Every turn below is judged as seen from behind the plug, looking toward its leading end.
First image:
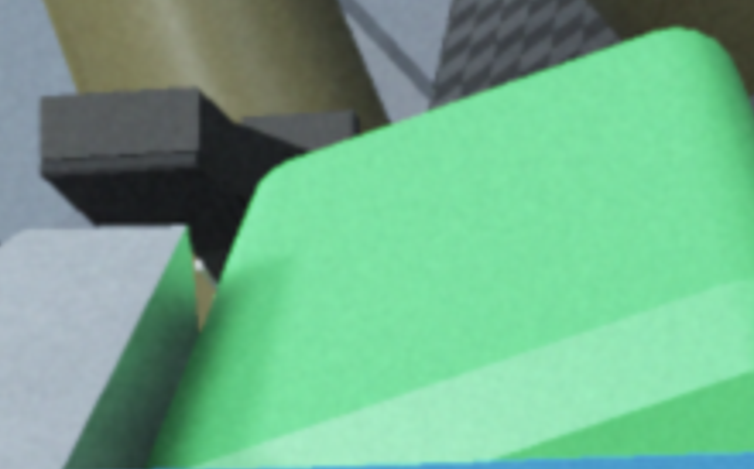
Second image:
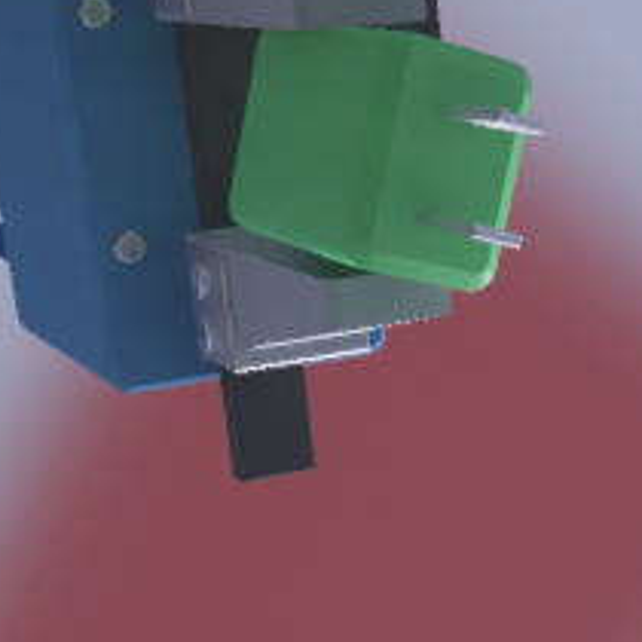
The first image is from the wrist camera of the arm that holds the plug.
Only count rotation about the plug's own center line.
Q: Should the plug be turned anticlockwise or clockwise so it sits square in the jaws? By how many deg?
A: Clockwise, 19 degrees
